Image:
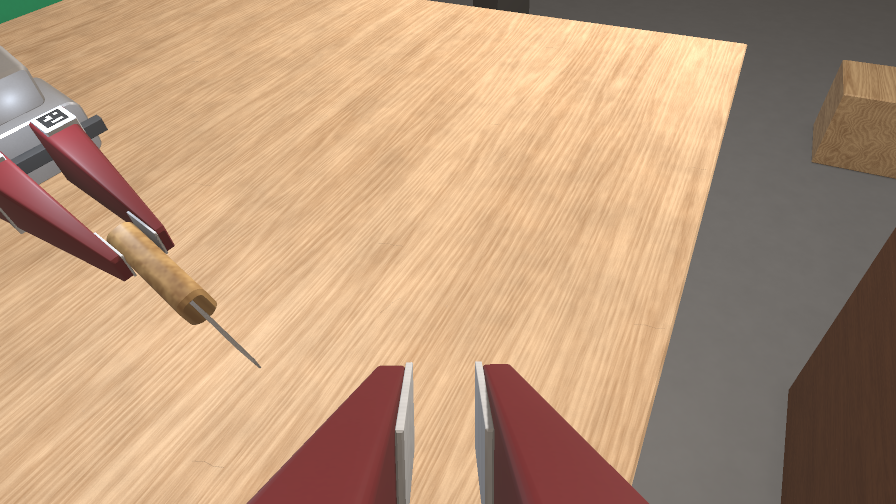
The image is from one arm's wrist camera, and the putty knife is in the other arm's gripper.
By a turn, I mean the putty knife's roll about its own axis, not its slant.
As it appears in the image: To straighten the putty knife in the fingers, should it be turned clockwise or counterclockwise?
Clockwise
